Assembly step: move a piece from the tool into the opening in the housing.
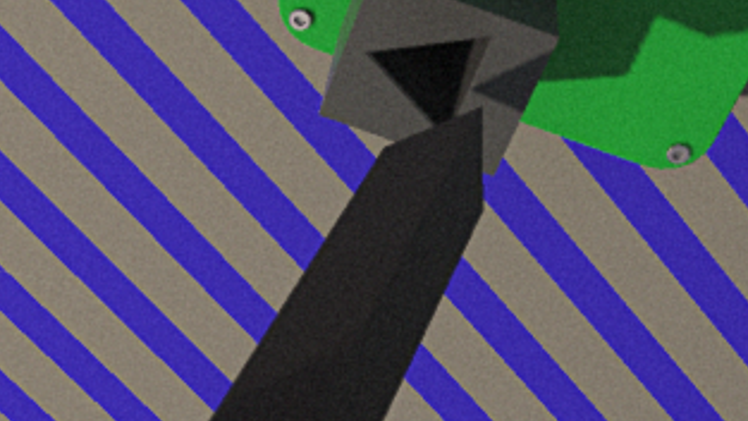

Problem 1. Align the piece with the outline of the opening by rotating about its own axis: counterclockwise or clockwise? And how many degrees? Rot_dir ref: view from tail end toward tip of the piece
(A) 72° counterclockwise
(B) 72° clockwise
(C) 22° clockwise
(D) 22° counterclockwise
C
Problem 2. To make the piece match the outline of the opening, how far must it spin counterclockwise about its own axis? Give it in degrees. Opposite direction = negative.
-22
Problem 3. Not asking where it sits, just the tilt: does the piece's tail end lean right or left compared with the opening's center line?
left
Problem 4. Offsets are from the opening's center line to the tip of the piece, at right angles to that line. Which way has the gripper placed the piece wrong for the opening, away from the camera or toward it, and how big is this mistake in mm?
Away from the camera, 3.0 mm.
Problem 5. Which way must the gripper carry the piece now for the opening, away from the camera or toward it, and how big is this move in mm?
Toward the camera, 3.0 mm.
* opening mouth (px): (435, 77)
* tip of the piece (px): (450, 153)
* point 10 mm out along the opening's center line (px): (432, 106)
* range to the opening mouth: 23.0 cm
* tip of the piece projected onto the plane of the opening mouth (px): (454, 95)
